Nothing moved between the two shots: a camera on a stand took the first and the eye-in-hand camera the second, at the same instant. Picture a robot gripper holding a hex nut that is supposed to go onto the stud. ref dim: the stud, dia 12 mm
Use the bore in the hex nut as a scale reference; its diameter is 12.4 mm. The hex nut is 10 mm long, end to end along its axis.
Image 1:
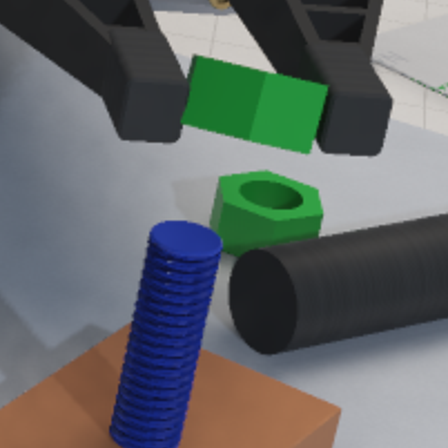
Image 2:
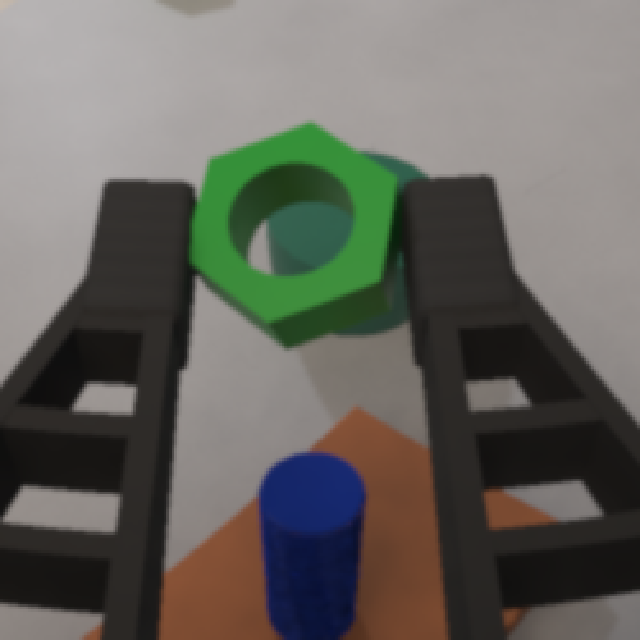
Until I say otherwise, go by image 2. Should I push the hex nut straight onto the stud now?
No. Tilt the hex nut's rear end 9° right and 21° farther from the camera, pivoting on its bottom. Shift the hex nut 0.5 mm right and 15.7 mm closer to the camera. Then guide it straight on.
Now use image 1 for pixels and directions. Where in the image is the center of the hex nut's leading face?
(241,138)
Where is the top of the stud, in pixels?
(186,236)
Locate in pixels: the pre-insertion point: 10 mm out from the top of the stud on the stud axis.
(198,178)
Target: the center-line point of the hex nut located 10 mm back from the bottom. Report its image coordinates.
(259,71)
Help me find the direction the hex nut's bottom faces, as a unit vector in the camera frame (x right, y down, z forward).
[-0.23, 0.96, 0.17]
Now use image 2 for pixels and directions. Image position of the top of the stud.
(312,491)
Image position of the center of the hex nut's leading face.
(307,254)
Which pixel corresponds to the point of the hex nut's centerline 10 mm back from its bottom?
(291,219)
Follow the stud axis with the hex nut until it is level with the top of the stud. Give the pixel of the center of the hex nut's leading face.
(307,383)
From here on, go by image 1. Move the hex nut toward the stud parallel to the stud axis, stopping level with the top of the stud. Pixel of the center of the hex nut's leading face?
(209,284)
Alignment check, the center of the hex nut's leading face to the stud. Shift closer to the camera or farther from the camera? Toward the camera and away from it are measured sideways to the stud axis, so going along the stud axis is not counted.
Farther
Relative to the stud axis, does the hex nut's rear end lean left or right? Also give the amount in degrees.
3° right
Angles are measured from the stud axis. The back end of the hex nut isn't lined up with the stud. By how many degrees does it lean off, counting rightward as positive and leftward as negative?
+3°
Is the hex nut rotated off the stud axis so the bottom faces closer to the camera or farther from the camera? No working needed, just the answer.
Closer
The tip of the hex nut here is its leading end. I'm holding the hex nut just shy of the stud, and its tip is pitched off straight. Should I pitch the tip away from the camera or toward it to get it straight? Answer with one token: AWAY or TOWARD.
AWAY
